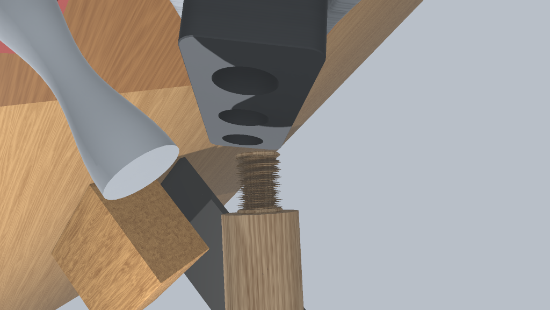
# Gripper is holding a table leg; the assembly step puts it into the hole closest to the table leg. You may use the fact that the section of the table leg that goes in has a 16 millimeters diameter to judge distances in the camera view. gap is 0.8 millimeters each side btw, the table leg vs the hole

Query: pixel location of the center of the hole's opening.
[243, 118]
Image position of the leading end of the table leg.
[257, 153]
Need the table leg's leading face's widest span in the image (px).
42 px
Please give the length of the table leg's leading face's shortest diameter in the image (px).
5 px
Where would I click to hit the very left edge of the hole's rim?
[218, 115]
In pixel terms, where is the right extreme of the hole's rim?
[269, 120]
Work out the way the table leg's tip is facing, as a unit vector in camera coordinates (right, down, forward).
[-0.05, -0.99, 0.11]
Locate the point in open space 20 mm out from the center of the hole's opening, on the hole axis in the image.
[239, 175]
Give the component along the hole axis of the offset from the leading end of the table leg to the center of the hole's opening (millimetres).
11.6 mm
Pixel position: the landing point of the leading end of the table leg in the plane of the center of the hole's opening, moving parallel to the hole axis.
[259, 121]
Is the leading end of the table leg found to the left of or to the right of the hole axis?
Right
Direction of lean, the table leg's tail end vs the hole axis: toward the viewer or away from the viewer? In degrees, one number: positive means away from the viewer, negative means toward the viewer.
5.7
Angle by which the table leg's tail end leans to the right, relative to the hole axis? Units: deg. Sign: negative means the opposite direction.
7.0
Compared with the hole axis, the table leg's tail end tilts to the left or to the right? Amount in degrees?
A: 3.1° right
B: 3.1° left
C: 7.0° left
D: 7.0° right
D
